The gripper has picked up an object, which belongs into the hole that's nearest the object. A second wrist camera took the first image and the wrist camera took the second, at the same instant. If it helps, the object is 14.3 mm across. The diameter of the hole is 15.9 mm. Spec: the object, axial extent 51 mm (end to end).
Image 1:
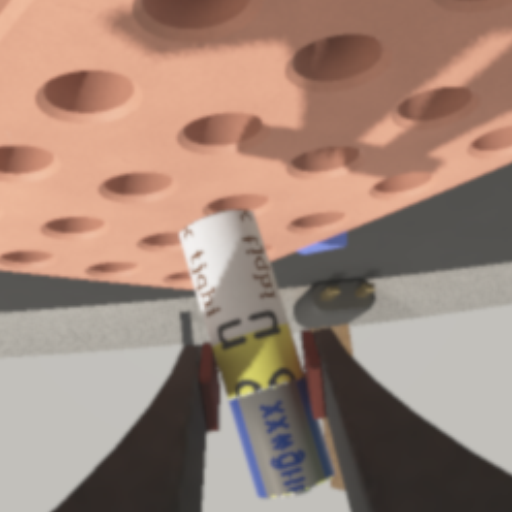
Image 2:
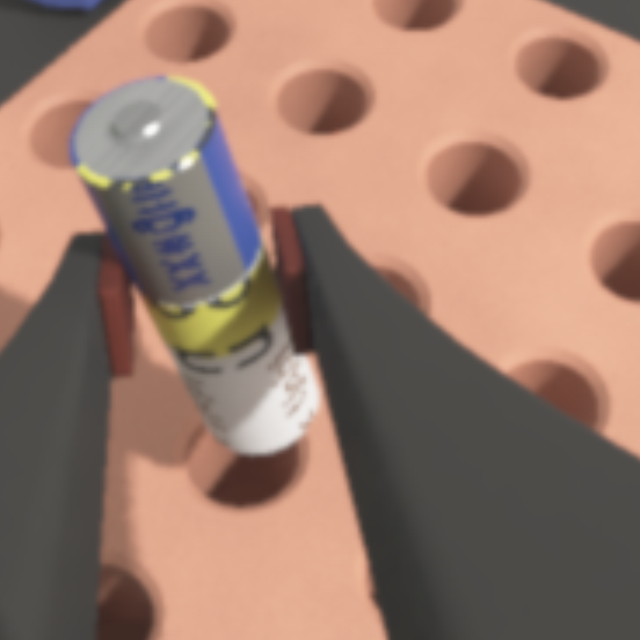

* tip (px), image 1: (216, 222)
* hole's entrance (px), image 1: (223, 135)
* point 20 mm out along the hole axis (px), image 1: (235, 230)
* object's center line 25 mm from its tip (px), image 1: (256, 353)
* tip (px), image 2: (261, 405)
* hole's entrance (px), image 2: (241, 452)
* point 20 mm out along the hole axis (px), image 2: (233, 383)
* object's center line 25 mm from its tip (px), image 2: (209, 287)
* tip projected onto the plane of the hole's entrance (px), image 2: (266, 468)
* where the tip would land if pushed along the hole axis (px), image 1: (206, 130)
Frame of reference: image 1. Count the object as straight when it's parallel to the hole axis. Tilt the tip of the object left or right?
Right
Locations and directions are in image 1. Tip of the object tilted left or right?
Left
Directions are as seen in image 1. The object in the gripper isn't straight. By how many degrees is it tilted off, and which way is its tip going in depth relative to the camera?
4°, tip toward the camera
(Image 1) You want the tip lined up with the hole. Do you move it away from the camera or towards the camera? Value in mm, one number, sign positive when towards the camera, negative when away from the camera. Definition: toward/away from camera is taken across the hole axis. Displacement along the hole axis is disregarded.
-3
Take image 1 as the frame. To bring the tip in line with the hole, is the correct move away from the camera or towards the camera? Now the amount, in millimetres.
3 mm away
